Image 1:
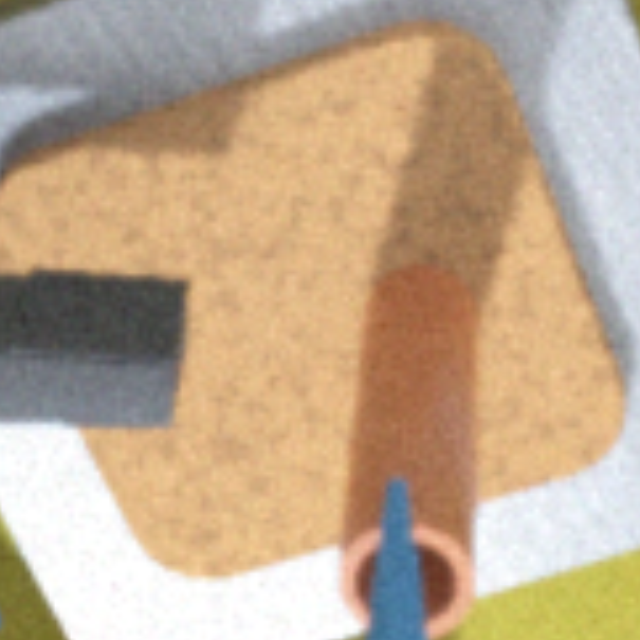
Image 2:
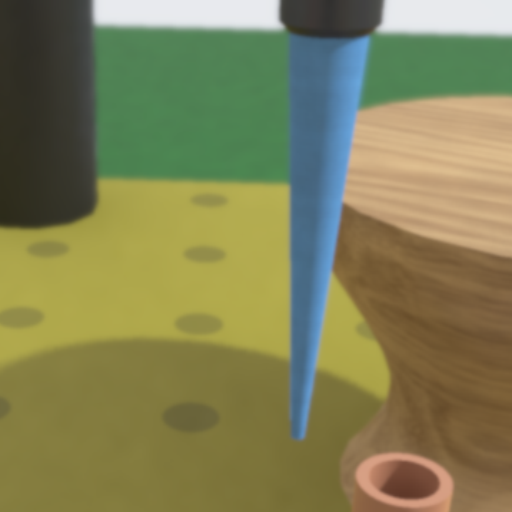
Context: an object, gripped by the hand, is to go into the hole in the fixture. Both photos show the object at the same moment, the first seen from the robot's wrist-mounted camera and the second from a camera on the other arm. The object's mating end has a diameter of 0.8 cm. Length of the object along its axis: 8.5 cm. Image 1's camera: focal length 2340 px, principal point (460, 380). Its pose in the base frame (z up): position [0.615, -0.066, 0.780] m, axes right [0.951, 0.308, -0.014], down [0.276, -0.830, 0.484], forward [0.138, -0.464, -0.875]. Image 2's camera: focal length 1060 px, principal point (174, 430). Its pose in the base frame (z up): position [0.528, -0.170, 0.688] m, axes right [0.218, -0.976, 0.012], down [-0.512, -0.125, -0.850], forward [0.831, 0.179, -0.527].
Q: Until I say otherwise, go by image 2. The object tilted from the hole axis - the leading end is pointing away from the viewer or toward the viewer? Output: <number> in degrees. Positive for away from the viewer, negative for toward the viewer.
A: -2
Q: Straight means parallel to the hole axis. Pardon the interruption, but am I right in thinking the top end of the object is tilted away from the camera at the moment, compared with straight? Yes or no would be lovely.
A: Yes
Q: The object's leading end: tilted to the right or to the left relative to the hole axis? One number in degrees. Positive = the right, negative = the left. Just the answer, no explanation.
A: 0
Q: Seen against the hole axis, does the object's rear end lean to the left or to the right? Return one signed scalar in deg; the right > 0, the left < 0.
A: 0
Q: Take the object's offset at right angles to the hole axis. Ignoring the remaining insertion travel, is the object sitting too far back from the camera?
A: No.
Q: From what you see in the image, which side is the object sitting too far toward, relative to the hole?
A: The left
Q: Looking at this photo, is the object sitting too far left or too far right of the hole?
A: It's sitting too far left.
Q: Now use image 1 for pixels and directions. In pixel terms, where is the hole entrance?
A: (405, 584)
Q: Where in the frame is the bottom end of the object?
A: (396, 485)
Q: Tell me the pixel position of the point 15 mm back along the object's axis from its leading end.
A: (396, 591)
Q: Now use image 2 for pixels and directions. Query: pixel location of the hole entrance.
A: (404, 479)
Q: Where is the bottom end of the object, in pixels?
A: (297, 436)
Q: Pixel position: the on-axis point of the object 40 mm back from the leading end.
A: (323, 98)
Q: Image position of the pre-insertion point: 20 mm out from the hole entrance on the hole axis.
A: (425, 337)
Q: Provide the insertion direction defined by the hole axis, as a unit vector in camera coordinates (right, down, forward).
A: [-0.01, 0.85, 0.53]
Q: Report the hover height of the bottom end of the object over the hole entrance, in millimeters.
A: 7.3 mm
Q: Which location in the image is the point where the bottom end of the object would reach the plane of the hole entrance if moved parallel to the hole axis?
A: (293, 485)
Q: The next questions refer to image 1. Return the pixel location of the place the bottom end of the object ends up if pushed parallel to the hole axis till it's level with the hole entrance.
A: (400, 439)
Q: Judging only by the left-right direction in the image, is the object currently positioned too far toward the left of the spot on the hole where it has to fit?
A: Yes
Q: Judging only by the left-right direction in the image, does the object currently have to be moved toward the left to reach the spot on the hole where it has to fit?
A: No
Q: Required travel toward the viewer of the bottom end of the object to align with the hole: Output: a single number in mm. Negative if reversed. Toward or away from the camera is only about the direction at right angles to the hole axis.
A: -14.3
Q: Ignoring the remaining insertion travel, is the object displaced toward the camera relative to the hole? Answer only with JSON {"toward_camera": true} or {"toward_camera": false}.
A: {"toward_camera": true}
